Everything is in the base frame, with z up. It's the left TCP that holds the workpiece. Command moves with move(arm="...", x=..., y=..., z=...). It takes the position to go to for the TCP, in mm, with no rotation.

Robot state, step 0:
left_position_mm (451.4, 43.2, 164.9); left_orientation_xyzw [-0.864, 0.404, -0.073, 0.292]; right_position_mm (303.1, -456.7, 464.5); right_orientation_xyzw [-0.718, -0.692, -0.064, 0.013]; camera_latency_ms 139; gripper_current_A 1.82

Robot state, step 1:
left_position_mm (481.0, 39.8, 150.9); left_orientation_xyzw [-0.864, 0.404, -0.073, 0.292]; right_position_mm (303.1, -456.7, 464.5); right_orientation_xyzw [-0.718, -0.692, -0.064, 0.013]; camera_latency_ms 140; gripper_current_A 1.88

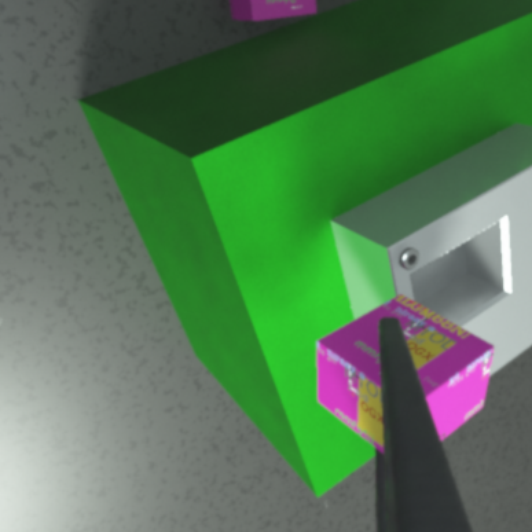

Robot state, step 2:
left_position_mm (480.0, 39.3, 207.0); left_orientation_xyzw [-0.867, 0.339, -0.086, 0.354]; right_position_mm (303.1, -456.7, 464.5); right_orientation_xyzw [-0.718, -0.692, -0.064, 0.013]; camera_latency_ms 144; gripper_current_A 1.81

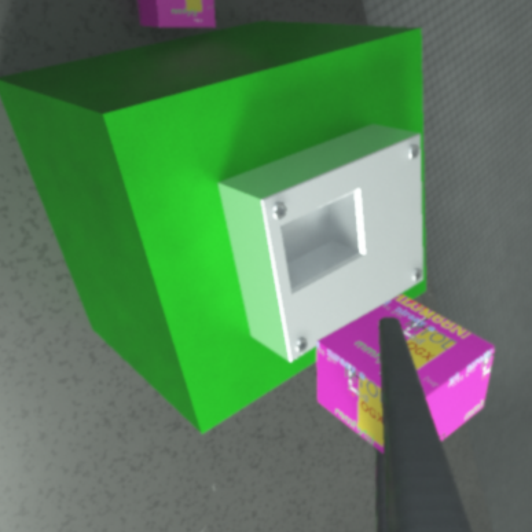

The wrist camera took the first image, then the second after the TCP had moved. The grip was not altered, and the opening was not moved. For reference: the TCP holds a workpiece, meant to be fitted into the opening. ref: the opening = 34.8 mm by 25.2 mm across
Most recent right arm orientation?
[-0.718, -0.692, -0.064, 0.013]
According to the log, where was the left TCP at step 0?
(451.4, 43.2, 164.9)
